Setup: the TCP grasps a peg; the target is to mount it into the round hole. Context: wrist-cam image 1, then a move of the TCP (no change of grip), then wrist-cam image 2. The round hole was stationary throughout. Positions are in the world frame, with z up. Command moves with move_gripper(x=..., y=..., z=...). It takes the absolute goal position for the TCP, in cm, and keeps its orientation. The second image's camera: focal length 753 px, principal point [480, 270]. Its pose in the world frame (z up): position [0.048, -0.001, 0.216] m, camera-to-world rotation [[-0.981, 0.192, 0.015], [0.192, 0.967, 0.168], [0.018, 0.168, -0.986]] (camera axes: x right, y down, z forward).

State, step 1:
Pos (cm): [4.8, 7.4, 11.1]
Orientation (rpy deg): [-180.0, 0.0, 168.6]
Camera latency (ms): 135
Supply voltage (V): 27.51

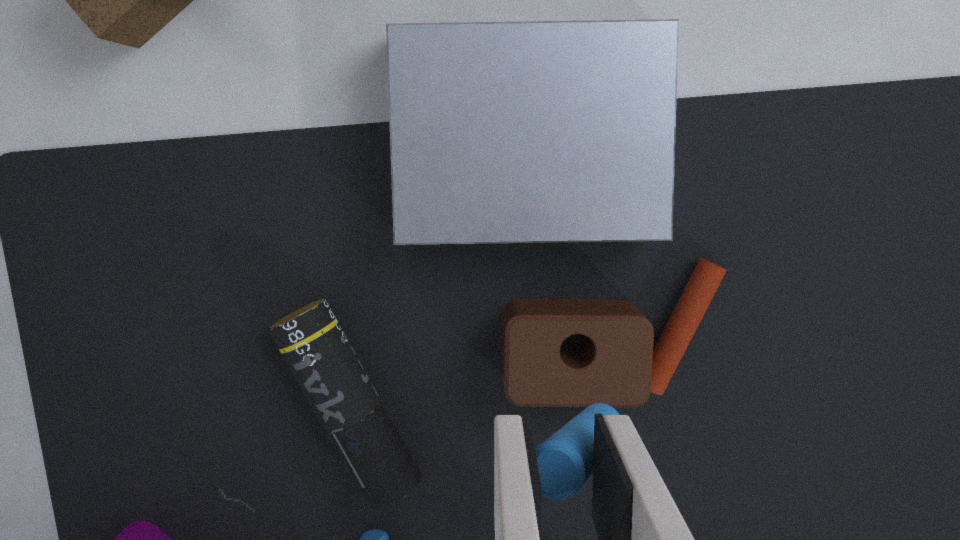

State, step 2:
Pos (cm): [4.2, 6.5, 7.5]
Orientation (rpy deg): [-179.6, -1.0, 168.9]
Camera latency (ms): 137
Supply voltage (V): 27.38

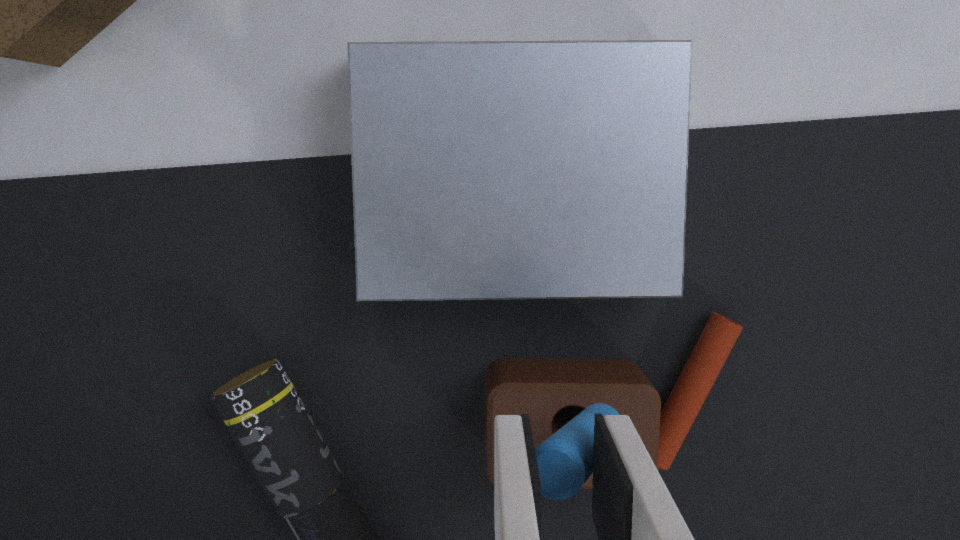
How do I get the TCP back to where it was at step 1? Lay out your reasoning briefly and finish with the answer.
Now at [4.2, 6.5, 7.5]
Move by [0.6, 0.9, 3.6]
x: 4.2 + 0.6 = 4.8
y: 6.5 + 0.9 = 7.4
z: 7.5 + 3.6 = 11.1
Answer: move_gripper(x=4.8, y=7.4, z=11.1)

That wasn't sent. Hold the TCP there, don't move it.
move_gripper(x=4.2, y=6.5, z=7.5)
